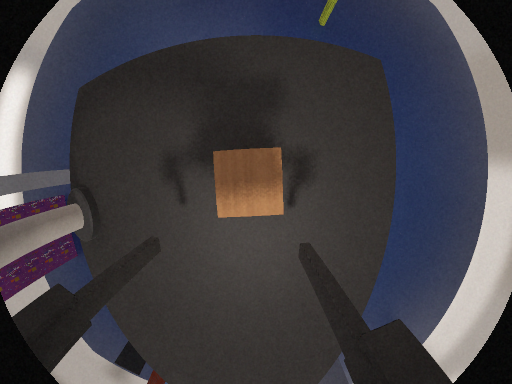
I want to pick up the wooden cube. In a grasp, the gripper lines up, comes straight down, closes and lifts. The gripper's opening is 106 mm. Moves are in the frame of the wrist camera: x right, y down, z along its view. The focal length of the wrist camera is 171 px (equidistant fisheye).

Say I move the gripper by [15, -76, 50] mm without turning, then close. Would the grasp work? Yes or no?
Yes

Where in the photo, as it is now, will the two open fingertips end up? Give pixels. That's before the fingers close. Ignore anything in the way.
[197, 157] and [301, 158]

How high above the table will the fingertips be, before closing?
13 mm

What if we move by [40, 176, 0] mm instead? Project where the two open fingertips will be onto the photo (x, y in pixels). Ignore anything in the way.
[226, 375] and [314, 370]

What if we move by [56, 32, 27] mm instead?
[234, 271] and [342, 266]
